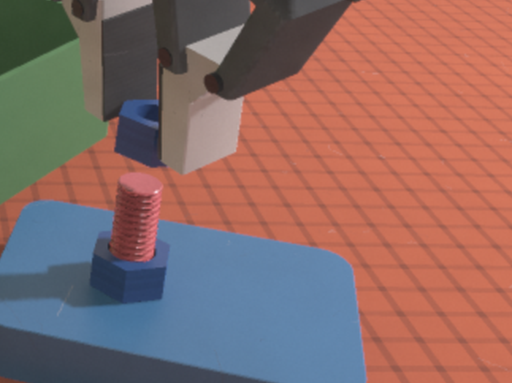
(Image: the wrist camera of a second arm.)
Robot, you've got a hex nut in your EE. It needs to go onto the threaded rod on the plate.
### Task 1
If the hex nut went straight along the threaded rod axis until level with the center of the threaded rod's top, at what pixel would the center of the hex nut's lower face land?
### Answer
(149, 190)

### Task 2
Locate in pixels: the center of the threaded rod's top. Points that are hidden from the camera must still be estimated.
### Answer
(140, 182)

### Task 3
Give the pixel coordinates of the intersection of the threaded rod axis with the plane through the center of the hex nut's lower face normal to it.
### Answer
(145, 143)

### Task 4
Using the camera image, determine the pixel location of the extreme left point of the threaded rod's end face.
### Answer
(118, 179)

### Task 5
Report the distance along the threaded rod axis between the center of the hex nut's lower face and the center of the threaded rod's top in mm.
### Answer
11.2 mm

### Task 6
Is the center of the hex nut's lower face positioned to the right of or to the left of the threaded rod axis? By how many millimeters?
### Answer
2.6 mm right

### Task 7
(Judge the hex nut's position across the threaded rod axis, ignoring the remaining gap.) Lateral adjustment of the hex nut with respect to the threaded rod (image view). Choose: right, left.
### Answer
Left

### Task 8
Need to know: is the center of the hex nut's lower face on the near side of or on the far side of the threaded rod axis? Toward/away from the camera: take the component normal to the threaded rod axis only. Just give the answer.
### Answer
Near side

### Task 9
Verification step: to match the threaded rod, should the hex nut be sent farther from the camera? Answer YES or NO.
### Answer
YES

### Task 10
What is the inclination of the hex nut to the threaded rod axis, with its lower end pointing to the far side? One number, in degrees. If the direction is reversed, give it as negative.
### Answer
-4

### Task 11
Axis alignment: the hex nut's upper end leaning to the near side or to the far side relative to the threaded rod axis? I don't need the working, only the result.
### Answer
Far side

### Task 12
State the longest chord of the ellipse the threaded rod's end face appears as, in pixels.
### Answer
45

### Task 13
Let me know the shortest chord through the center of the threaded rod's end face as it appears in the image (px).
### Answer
21

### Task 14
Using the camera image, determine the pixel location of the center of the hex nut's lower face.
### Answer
(154, 151)

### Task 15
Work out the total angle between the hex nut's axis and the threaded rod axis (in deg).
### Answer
5
